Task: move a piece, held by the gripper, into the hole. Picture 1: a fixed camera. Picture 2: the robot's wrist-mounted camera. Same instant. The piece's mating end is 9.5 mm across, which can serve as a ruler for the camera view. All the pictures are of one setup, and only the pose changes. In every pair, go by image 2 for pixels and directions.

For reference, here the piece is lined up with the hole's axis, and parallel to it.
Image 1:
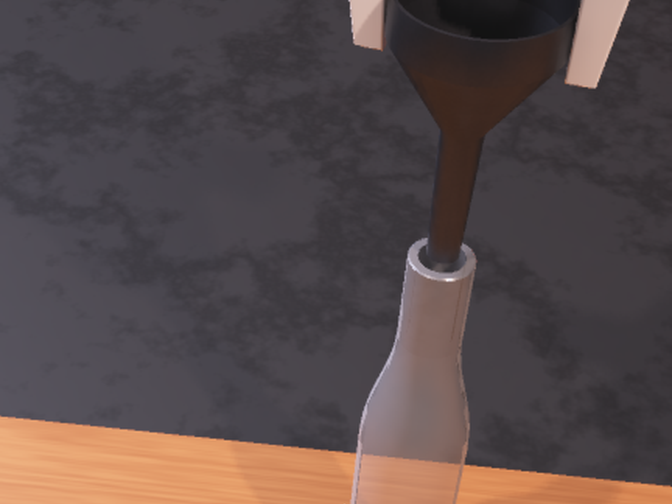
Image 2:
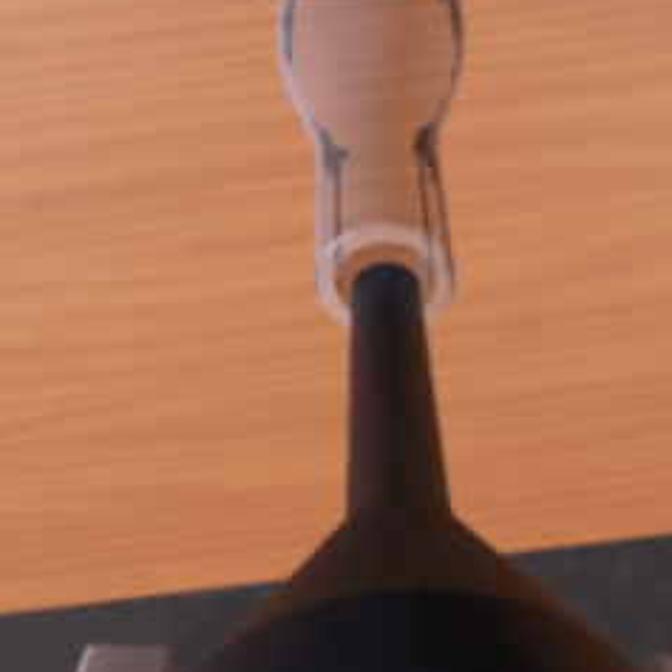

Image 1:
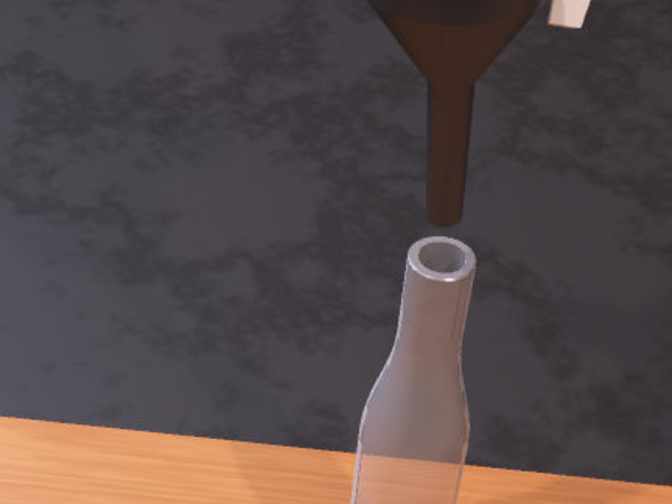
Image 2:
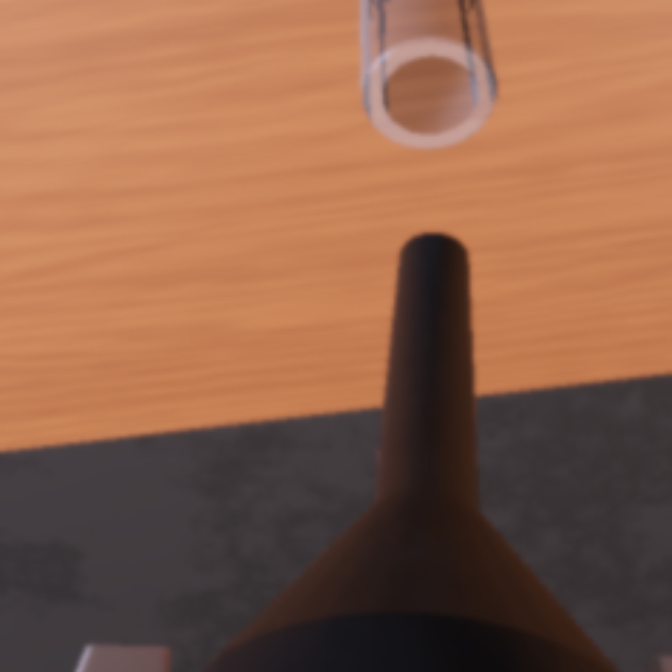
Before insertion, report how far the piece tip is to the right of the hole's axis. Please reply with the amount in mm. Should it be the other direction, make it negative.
-1.3
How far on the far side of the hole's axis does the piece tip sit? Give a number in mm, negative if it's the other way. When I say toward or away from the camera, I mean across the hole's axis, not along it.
8.5
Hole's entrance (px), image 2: (430,96)
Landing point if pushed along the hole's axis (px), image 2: (424,155)

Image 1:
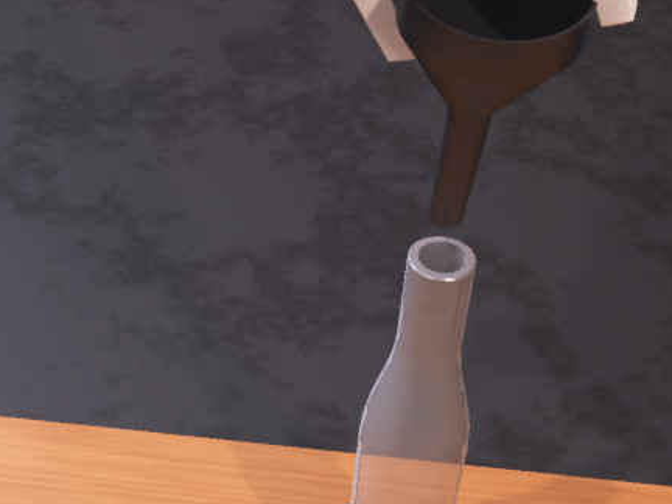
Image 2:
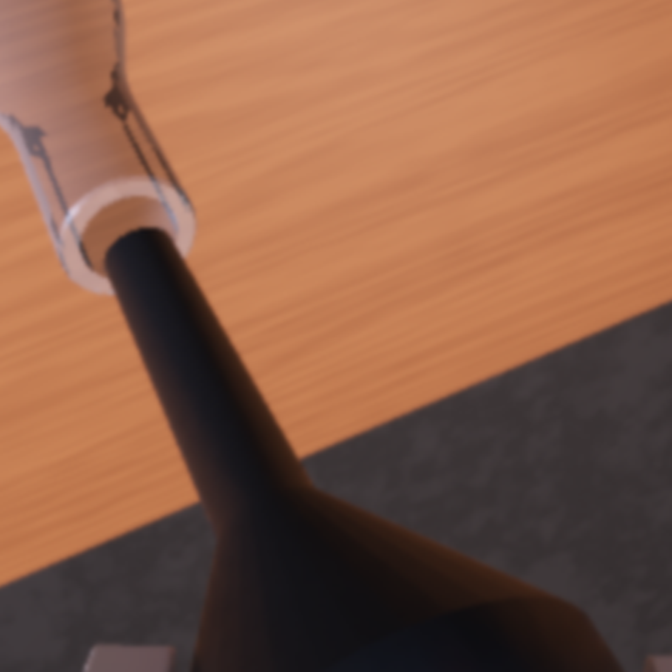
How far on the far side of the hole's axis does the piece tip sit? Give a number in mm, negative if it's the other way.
-4.2
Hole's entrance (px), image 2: (129,238)
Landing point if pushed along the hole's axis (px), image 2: (117,209)

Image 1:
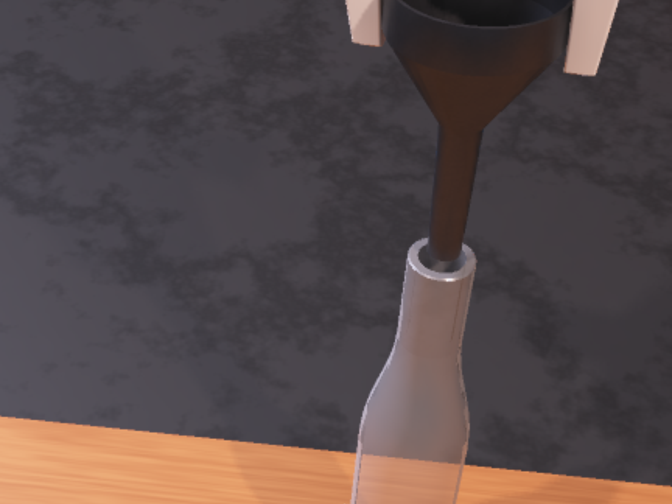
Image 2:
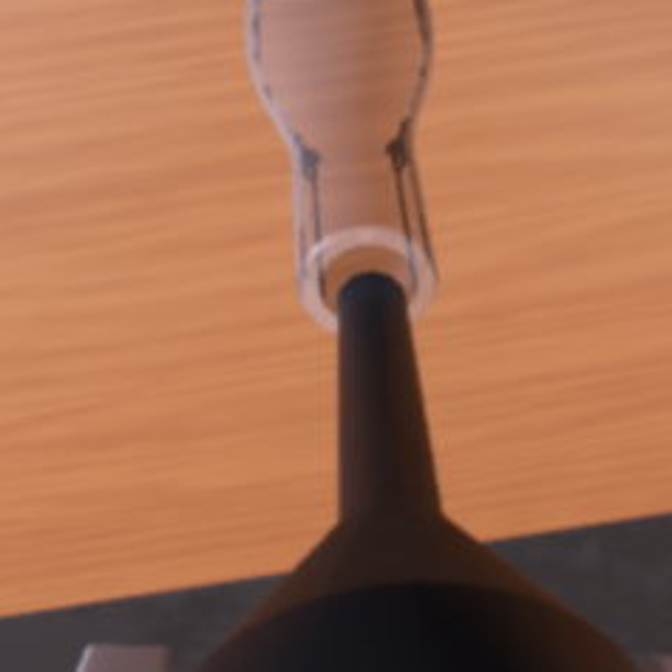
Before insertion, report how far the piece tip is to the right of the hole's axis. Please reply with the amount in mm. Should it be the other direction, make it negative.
0.2
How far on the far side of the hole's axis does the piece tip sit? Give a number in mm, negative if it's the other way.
0.3
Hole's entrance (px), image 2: (368,285)
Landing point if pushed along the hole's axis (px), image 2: (370,287)
